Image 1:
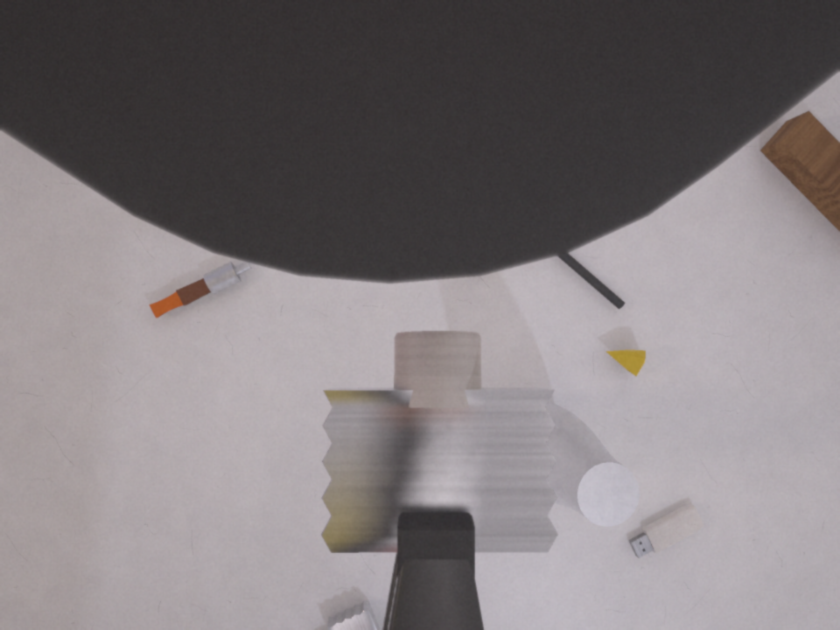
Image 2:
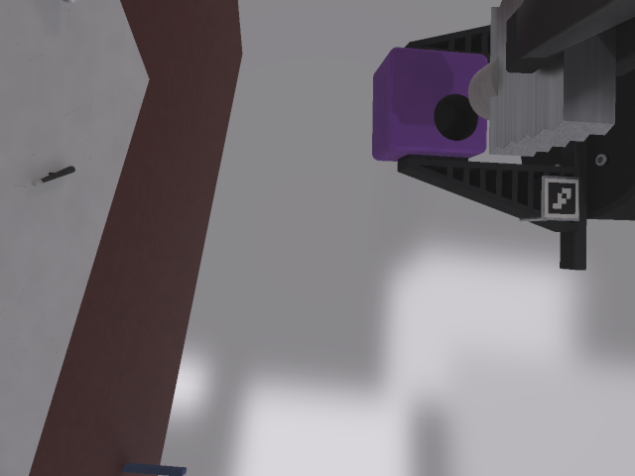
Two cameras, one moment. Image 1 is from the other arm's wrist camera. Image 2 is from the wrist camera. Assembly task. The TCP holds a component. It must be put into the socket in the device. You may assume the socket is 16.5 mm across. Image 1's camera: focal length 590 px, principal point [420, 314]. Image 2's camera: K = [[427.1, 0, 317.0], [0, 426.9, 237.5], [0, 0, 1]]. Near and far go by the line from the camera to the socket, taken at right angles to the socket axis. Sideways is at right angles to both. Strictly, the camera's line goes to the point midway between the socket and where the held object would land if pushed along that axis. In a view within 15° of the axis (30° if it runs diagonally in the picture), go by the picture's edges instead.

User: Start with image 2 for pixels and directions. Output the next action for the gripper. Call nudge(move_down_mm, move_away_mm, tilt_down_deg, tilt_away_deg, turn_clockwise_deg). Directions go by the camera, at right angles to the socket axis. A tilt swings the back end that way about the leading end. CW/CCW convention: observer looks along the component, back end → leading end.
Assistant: nudge(0.1, -0.1, 0, 0, 0)
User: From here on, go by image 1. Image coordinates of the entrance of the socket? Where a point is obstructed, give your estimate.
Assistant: [438, 212]
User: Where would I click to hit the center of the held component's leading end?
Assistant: [437, 333]
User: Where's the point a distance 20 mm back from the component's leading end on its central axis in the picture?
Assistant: [437, 442]
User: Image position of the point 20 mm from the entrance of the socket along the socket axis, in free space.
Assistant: [438, 318]
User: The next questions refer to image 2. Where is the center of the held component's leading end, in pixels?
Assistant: [492, 94]
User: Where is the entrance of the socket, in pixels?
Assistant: [456, 117]
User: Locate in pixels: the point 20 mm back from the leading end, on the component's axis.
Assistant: [536, 68]
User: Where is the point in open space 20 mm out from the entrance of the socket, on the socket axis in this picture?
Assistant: [486, 98]
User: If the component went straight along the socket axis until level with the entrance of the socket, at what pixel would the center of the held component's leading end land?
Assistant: [456, 116]
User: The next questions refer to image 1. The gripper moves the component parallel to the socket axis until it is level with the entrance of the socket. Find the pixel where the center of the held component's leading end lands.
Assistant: [437, 212]
